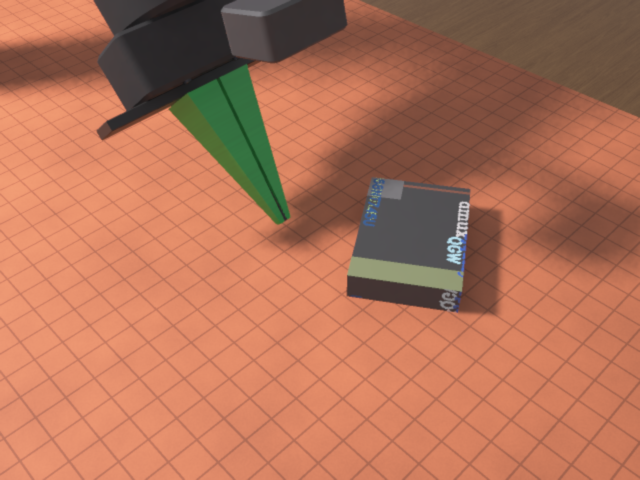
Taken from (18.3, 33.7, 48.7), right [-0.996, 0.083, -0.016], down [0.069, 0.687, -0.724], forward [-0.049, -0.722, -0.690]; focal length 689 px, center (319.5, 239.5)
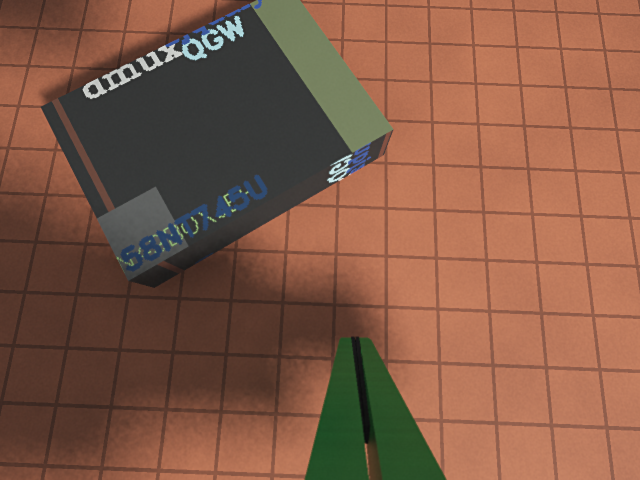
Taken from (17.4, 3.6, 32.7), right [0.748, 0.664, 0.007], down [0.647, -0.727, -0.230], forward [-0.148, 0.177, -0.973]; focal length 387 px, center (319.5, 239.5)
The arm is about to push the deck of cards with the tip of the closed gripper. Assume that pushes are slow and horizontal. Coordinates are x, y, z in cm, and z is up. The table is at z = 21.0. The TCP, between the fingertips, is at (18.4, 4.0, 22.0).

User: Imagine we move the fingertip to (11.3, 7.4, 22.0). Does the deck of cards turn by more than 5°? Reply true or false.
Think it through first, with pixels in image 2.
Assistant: The push goes from (354, 344) to (249, 103).
In image 2, it goes mostly up.
The center of mass is at (223, 132).
The push's line passes right of the center of mass.
Pushing up, right of the center of mass, turns it counterclockwise.
Answer: true

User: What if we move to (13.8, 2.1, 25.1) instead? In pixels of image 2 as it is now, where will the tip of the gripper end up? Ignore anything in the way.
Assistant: (126, 264)

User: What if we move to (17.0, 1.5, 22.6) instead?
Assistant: (248, 385)

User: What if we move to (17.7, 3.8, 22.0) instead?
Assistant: (328, 332)

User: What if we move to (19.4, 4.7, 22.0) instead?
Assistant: (399, 352)
